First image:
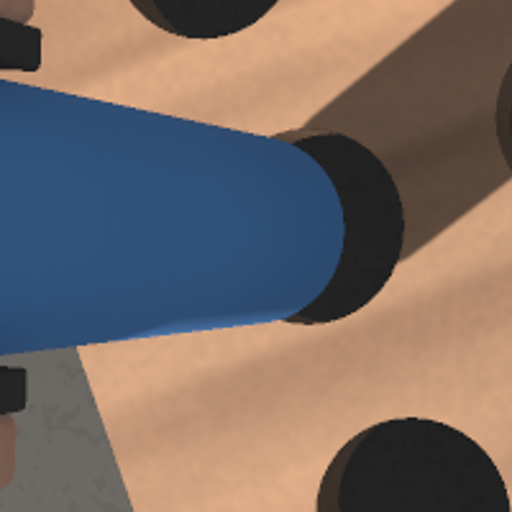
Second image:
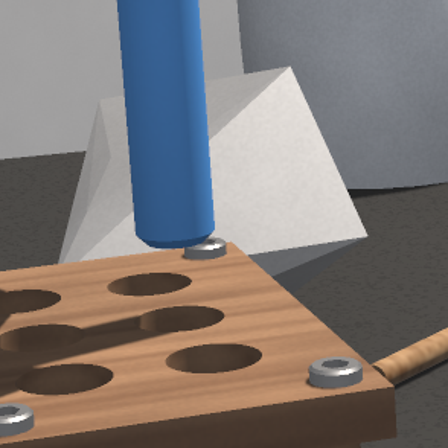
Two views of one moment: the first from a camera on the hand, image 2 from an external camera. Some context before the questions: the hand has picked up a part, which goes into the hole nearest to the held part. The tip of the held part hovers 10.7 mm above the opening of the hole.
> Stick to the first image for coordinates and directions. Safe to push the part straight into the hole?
Yes. It's lined up and straight, so slide it straight in.

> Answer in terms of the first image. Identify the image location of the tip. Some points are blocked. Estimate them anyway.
(258, 230)

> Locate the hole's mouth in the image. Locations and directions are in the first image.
(307, 226)

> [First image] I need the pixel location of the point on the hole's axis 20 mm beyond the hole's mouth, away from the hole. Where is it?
(219, 220)

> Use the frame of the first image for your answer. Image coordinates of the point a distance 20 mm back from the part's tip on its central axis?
(152, 225)

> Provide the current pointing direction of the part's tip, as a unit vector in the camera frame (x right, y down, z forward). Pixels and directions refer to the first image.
[0.23, -0.01, 0.97]

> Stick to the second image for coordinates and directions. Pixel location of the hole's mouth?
(179, 318)

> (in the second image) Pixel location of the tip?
(176, 241)

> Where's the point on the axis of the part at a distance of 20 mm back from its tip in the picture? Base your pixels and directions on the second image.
(165, 95)

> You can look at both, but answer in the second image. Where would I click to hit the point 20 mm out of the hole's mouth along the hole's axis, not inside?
(168, 175)

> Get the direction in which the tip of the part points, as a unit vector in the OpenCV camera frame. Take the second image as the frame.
[0.07, 0.98, 0.21]

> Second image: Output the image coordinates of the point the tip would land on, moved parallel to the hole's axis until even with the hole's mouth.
(181, 317)

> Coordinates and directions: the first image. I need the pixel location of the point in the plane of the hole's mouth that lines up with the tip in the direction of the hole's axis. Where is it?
(303, 232)
